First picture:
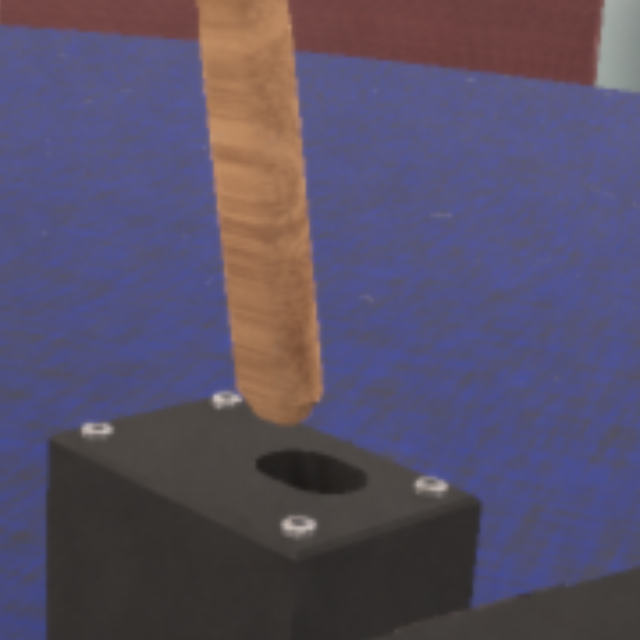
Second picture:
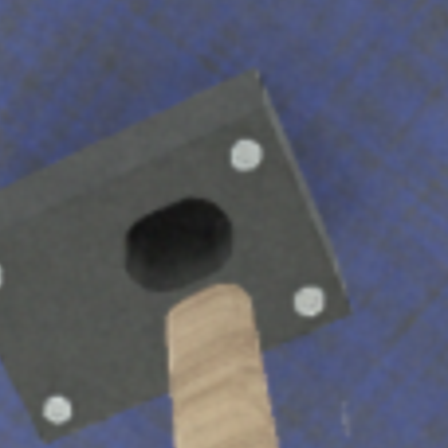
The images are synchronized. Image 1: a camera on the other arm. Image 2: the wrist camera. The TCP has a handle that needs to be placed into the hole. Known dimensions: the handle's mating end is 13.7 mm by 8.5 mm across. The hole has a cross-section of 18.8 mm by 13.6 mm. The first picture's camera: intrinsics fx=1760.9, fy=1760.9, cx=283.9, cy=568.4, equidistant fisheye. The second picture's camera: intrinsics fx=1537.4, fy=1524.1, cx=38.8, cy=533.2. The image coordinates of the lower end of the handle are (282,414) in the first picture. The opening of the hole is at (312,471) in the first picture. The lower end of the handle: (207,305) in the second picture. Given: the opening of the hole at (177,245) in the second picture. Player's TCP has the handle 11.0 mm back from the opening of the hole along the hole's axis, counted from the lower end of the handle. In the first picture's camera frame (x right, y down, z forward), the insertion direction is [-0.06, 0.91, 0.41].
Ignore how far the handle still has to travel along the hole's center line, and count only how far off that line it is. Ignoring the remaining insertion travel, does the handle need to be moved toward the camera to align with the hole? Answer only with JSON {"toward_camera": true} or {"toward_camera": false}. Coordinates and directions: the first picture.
{"toward_camera": false}
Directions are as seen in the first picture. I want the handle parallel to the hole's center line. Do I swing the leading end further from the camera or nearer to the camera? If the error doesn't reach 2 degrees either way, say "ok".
nearer
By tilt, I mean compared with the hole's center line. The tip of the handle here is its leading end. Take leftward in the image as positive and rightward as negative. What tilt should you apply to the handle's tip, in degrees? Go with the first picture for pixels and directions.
8°
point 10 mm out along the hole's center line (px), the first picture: (316,407)
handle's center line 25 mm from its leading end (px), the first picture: (266,249)
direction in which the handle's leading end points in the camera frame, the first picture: [0.09, 0.86, 0.50]
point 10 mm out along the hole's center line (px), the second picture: (176,261)
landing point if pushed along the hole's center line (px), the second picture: (207,286)
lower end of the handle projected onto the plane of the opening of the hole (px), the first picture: (277,486)
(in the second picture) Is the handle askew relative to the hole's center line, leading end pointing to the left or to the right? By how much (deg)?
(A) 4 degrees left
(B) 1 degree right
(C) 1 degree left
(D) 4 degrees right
A
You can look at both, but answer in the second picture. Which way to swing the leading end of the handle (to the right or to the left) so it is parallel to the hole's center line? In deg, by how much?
right, 4 degrees
